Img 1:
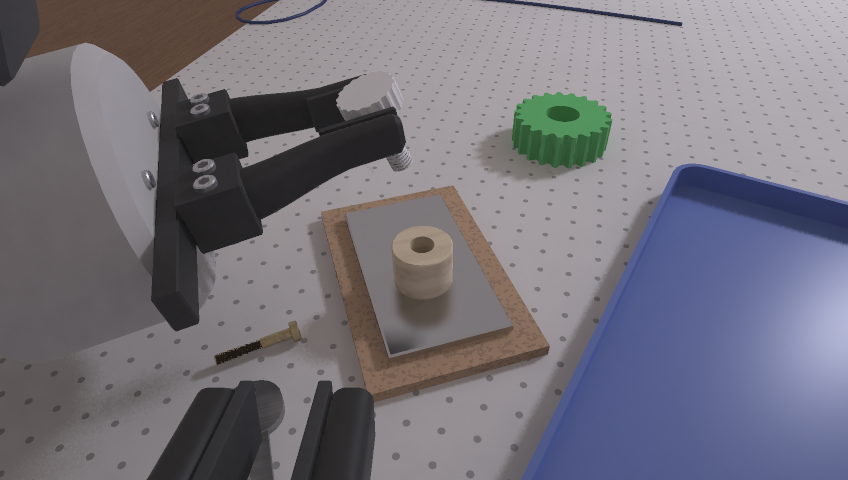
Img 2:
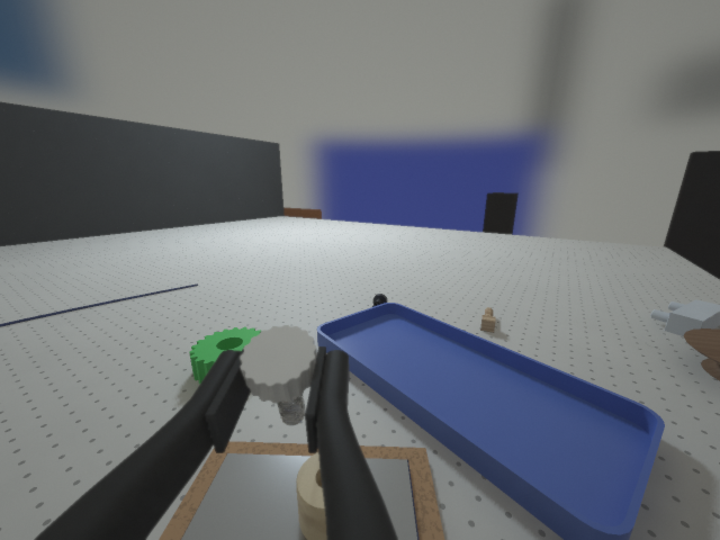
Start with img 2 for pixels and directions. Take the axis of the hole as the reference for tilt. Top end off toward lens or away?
toward

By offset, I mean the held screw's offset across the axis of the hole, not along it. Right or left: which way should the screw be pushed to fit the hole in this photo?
It should be pushed to the right.

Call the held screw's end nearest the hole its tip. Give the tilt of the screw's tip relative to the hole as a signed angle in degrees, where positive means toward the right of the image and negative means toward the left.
+4°

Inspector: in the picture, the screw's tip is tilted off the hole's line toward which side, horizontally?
Right

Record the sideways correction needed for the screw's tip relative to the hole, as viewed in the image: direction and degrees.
Left, 4°

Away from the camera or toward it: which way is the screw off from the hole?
toward

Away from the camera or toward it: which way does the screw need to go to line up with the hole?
away
